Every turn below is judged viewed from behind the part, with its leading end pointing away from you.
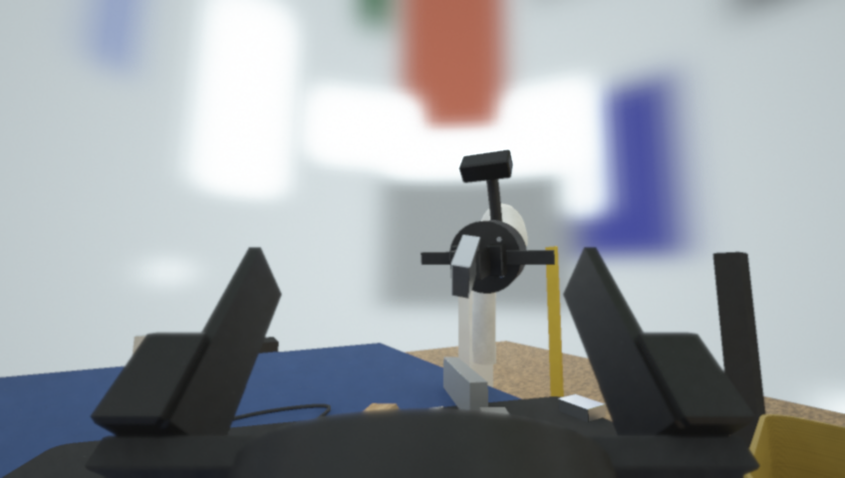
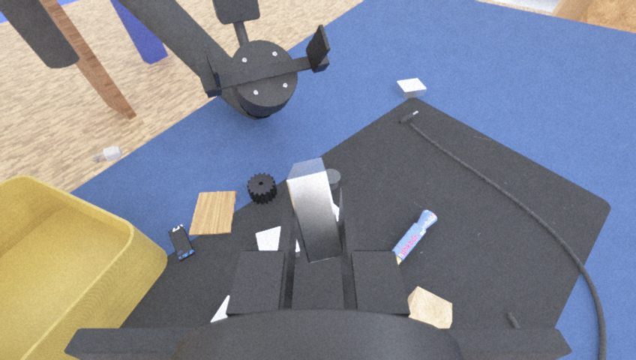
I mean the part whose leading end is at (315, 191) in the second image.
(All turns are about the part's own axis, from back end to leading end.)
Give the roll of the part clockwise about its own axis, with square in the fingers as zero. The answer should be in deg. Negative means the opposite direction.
-13.2
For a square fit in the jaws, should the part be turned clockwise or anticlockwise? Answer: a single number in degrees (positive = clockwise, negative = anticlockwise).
13.2
